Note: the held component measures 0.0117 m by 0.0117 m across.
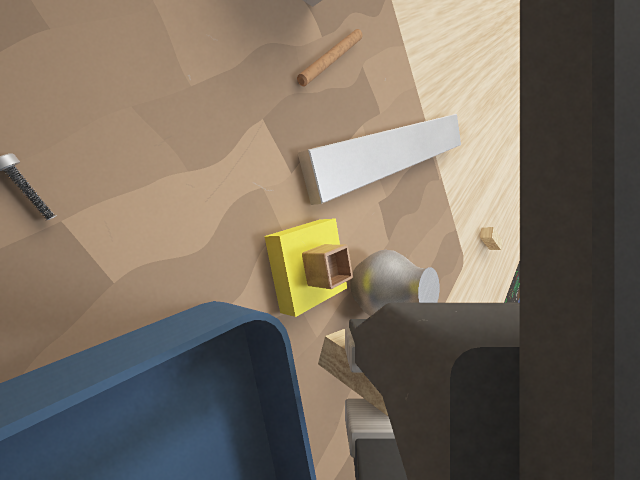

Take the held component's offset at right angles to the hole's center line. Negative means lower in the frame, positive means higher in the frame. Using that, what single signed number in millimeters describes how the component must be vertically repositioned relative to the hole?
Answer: +32.2 mm

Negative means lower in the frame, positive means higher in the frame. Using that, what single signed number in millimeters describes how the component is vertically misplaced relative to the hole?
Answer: -32.2 mm

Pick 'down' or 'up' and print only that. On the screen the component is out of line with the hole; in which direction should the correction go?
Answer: up

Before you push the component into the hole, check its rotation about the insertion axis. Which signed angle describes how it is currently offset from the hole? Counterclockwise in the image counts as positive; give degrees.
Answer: -14°

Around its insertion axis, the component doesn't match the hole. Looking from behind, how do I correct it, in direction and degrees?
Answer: Counter-clockwise by 14°

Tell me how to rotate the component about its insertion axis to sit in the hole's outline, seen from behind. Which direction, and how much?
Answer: Counterclockwise, 14 degrees

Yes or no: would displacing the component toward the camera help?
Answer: No

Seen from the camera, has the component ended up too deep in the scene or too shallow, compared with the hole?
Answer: Too shallow

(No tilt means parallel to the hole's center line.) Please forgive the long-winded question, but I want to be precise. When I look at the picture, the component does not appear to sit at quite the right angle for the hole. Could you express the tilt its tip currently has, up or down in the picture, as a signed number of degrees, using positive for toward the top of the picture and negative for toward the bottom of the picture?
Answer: +16°

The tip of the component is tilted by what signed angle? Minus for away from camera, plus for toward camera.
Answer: +9°
